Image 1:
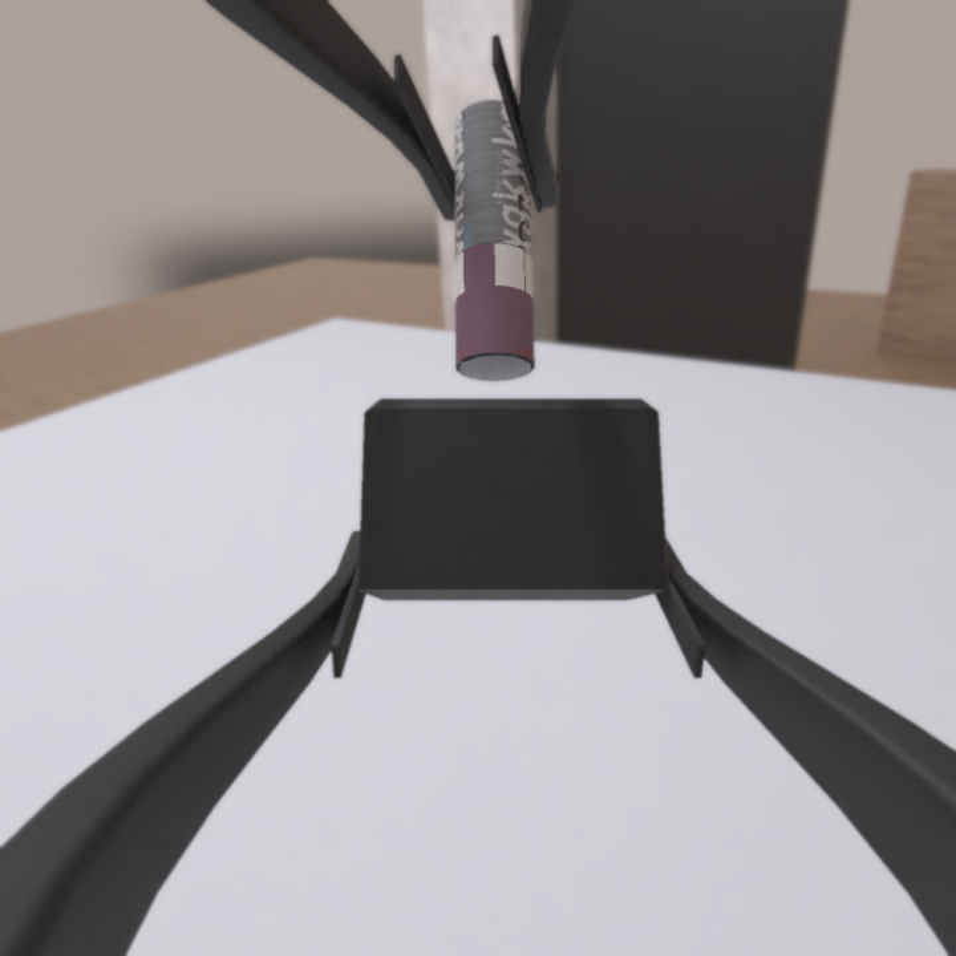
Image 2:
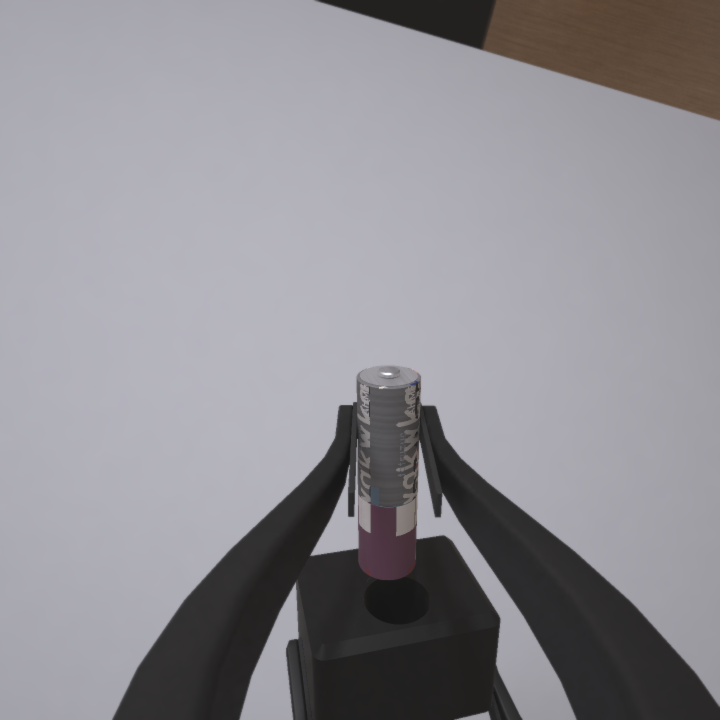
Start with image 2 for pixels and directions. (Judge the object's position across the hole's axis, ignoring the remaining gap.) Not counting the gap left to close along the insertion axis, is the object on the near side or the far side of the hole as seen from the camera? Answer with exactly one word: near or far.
far

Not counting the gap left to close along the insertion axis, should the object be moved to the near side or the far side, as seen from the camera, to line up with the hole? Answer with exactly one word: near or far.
near

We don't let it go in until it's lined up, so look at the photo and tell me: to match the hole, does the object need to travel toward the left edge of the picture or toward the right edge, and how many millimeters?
Toward the right edge, 3 mm

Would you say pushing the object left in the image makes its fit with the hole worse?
Yes

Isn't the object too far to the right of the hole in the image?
No
